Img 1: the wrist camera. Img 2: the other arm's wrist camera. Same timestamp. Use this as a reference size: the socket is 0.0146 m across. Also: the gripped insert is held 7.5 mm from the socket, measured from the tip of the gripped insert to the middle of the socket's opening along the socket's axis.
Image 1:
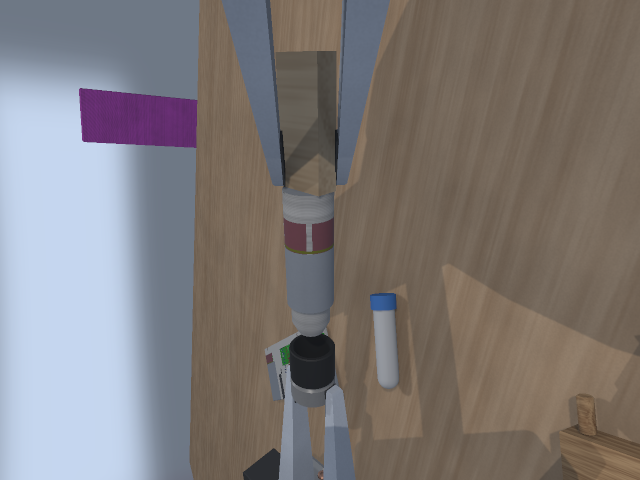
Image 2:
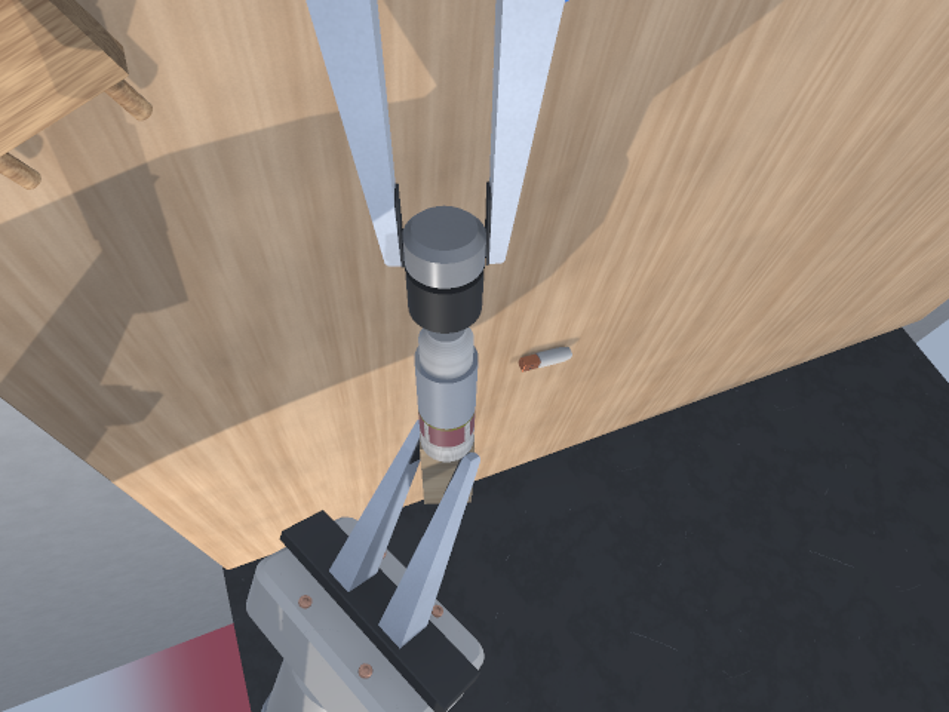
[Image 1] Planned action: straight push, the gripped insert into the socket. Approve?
Yes. It's lined up and straight, so slide it straight in.
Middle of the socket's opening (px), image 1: [312, 345]
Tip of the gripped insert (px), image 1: [311, 329]
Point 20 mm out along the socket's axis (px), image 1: [311, 300]
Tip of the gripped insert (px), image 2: [446, 327]
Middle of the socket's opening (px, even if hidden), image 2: [445, 306]
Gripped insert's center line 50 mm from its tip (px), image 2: [447, 431]
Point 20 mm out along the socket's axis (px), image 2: [445, 357]
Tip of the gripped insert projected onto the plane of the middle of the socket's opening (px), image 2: [446, 306]
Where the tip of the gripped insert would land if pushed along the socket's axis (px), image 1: [311, 345]
